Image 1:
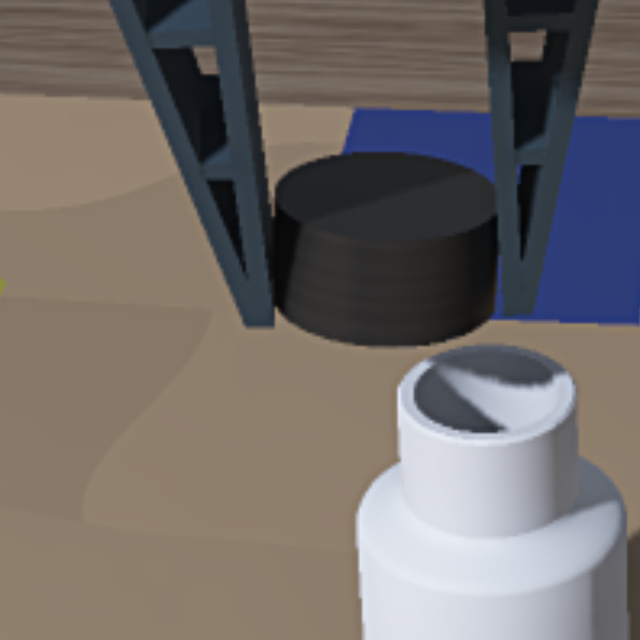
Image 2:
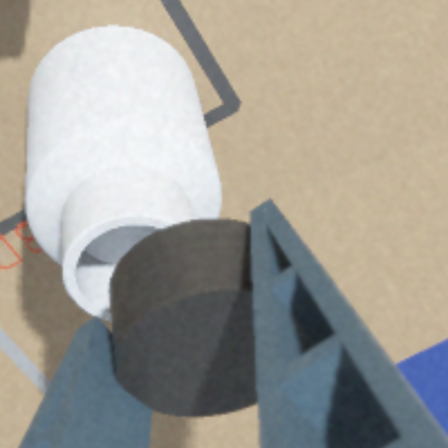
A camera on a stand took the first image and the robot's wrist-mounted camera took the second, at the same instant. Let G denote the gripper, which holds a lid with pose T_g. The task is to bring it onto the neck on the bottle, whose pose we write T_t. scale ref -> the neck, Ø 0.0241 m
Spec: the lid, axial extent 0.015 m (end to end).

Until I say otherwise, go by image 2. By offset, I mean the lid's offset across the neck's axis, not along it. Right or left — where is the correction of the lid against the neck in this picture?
Left
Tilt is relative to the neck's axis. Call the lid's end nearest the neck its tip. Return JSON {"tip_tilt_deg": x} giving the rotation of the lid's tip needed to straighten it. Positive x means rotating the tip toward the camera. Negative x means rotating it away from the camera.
{"tip_tilt_deg": -9}
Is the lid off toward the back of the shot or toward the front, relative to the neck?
Toward the front
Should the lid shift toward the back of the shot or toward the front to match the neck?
Toward the back
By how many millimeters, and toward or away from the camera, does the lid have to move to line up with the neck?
7.2 mm away from the camera.
